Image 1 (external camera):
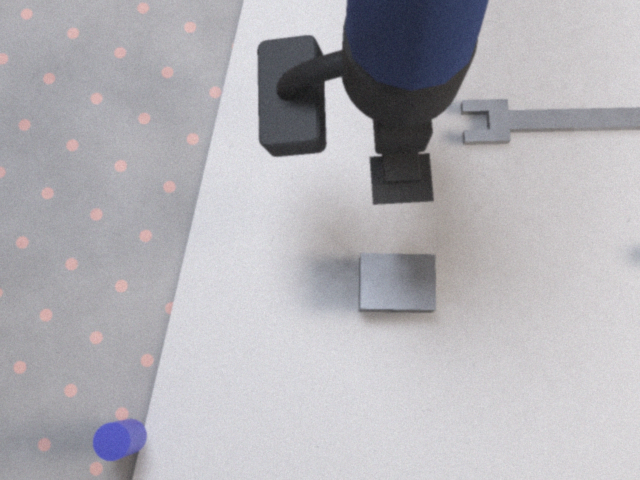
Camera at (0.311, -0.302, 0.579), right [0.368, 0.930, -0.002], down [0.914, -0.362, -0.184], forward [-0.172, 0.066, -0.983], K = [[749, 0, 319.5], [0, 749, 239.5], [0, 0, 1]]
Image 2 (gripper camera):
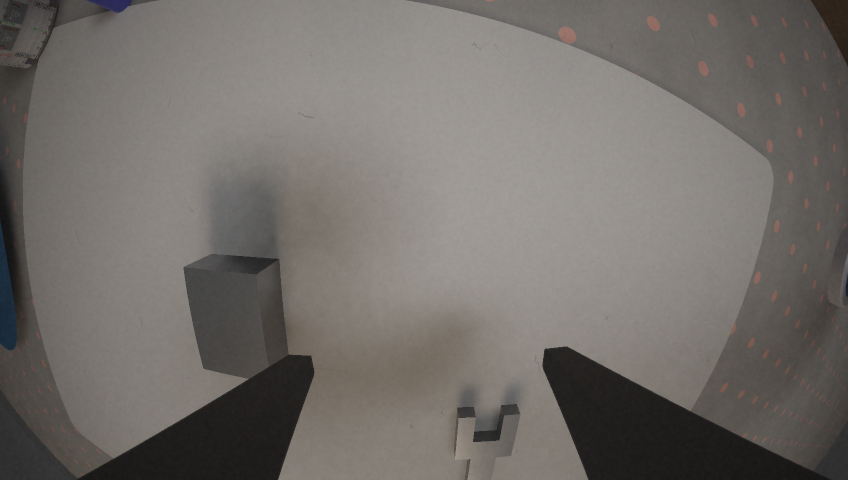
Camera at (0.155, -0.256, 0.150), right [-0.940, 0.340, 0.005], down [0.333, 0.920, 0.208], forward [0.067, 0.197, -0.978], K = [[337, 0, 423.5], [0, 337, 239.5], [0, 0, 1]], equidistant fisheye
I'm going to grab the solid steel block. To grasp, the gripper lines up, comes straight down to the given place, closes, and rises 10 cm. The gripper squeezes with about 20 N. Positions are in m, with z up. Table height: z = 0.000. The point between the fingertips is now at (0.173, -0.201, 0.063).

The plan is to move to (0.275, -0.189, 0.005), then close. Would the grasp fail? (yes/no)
yes

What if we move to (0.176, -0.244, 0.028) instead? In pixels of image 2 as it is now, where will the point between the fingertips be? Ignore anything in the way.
(379, 218)

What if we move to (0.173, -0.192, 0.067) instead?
(437, 394)
